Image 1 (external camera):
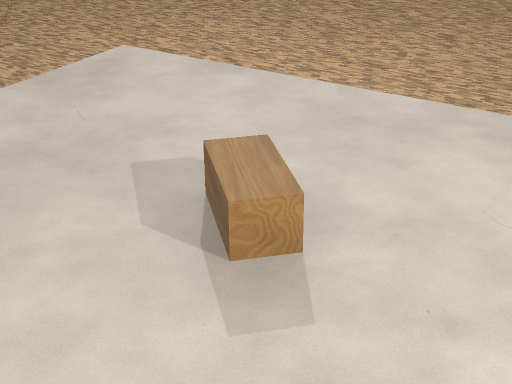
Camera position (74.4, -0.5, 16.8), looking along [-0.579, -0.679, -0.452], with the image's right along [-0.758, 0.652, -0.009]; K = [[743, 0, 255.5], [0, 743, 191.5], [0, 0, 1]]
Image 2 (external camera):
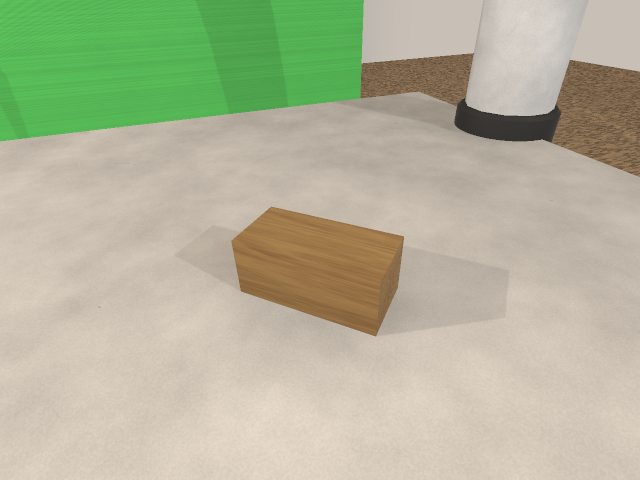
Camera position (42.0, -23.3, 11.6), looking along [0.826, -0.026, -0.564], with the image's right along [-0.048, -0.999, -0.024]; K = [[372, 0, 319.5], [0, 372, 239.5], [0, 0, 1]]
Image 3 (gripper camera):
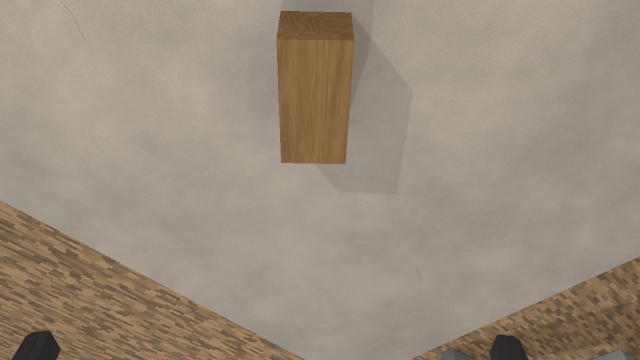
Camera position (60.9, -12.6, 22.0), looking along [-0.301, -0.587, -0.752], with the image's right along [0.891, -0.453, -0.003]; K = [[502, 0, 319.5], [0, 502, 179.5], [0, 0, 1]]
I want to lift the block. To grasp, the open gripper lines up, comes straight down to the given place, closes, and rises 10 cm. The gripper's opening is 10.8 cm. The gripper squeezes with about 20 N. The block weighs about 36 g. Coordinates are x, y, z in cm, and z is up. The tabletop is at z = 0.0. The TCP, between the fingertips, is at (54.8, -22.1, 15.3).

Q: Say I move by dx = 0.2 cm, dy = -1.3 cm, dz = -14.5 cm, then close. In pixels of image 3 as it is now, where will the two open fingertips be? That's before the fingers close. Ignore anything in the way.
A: (201, 79) and (426, 82)

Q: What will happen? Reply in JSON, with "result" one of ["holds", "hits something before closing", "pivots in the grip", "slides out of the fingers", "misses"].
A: {"result": "holds"}

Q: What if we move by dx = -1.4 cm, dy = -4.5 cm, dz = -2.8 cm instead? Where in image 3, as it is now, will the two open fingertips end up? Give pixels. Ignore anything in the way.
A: (157, 338) and (464, 341)
